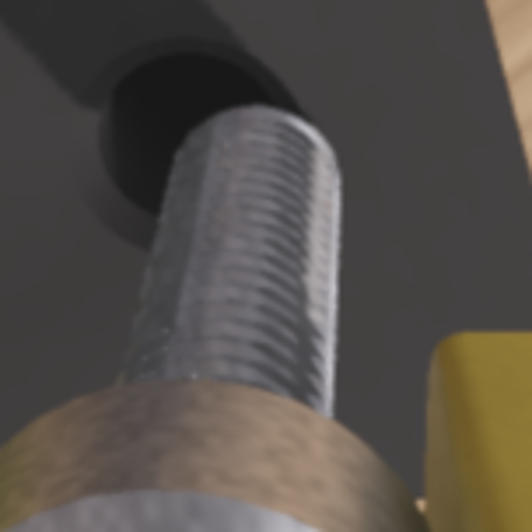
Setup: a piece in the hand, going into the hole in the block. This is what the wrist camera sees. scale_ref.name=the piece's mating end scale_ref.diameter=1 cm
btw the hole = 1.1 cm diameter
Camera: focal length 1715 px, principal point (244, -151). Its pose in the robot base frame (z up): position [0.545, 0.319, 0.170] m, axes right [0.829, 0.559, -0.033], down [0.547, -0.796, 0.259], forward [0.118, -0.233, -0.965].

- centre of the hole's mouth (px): (188, 150)
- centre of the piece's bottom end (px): (256, 181)
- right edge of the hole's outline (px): (281, 160)
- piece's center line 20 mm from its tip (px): (229, 361)
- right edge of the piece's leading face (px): (337, 191)
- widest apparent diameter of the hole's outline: 188 px
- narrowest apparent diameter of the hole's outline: 172 px
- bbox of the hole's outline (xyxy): [95, 63, 281, 234]
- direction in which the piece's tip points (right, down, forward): [0.07, -0.24, 0.97]
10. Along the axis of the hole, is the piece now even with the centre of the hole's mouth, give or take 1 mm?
yes
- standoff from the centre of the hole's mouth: 0.3 mm
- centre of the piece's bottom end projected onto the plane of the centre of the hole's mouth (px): (256, 178)
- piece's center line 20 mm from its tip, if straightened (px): (244, 370)
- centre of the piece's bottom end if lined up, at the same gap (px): (187, 152)
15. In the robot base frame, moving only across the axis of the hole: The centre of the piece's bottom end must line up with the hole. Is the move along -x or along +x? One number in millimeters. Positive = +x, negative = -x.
-4.3
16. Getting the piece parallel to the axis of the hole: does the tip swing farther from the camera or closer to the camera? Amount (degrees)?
1 degree closer
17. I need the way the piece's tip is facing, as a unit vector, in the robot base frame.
[0.04, 0.00, -1.00]
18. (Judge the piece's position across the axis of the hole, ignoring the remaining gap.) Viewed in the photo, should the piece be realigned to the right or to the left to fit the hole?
Left
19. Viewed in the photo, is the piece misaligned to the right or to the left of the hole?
Right
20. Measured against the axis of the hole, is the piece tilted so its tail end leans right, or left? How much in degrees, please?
2 degrees left
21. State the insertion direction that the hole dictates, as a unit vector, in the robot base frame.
[0.00, 0.00, -1.00]
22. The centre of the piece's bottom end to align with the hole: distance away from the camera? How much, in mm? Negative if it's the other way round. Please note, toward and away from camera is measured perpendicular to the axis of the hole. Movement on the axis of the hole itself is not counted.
-1.4
